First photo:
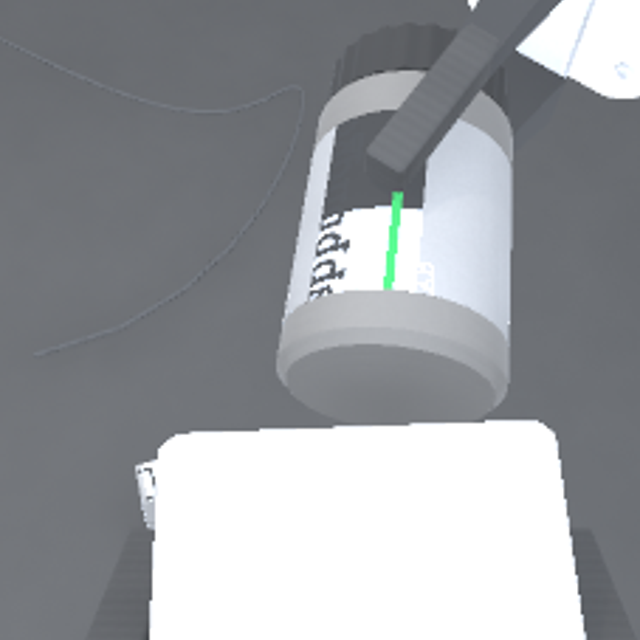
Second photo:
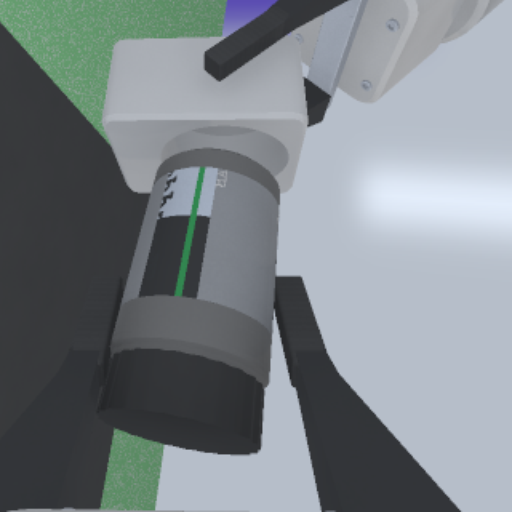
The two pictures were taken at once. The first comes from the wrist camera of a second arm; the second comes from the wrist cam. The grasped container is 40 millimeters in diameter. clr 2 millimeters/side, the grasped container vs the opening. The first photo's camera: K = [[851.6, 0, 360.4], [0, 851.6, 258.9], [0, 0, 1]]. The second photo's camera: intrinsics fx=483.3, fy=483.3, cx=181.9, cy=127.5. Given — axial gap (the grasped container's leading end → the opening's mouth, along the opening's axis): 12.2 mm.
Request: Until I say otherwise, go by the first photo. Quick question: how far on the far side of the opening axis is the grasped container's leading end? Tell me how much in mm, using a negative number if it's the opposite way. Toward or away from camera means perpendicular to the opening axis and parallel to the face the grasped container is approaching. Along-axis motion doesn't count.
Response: 3

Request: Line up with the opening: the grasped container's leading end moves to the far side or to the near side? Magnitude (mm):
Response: near side, 3 mm

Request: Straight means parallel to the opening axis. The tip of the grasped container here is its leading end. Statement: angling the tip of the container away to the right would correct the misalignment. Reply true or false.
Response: true

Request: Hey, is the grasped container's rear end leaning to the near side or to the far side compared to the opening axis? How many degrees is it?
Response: far side, 8°
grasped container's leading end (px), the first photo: [389, 392]
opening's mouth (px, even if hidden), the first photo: [358, 462]
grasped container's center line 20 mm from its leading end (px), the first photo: [399, 291]
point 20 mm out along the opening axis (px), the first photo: [352, 345]
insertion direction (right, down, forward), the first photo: [0.05, 0.91, -0.42]
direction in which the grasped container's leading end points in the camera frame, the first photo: [-0.11, 0.84, -0.53]
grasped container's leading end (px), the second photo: [217, 184]
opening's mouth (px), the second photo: [224, 160]
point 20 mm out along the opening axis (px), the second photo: [224, 214]
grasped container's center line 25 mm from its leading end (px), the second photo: [205, 254]
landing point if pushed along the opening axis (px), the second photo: [217, 151]
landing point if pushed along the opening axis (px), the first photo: [394, 463]
